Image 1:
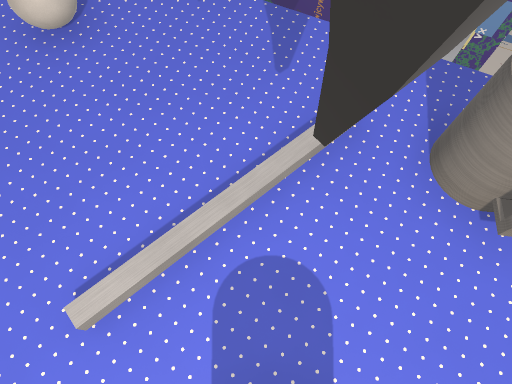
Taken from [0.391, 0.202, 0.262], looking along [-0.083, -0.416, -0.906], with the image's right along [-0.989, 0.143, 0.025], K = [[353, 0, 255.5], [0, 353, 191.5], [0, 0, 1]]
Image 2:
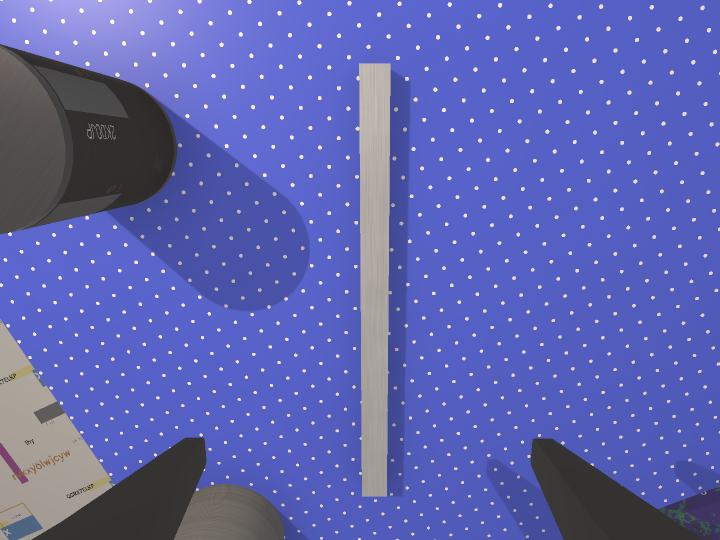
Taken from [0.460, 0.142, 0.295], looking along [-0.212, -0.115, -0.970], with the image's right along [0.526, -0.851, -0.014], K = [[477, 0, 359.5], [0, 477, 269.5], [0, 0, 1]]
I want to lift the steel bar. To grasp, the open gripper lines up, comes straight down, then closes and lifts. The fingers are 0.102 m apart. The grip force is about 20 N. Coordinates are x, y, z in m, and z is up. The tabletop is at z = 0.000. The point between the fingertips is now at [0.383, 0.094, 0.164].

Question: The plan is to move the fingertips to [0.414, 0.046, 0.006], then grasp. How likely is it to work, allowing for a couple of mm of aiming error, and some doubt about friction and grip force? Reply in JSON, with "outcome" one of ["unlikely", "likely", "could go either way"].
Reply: {"outcome": "unlikely"}
